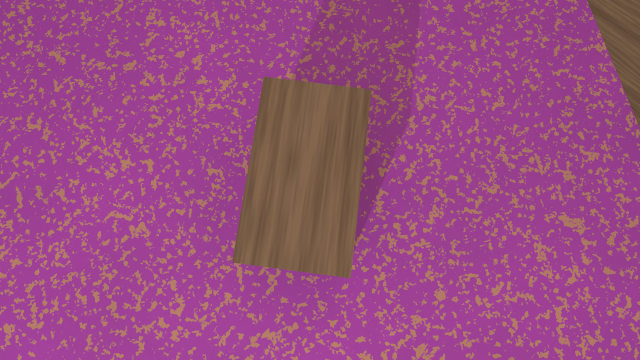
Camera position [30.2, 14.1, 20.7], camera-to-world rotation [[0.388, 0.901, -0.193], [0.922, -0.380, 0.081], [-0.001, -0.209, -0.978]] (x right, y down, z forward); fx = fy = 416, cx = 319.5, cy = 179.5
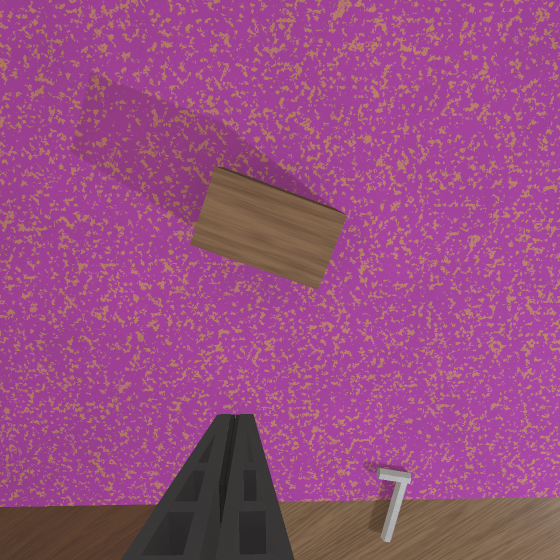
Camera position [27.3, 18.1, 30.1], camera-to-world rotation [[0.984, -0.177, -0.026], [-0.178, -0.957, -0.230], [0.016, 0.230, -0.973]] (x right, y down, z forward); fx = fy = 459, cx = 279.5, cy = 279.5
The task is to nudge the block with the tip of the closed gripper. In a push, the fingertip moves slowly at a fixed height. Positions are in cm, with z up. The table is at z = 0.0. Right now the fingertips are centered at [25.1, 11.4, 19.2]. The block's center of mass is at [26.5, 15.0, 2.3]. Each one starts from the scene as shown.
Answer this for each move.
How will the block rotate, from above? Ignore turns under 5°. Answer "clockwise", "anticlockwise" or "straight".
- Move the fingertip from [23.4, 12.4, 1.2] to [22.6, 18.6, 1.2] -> clockwise
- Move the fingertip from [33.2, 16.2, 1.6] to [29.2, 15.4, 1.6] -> clockwise
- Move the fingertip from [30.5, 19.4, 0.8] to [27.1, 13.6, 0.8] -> clockwise
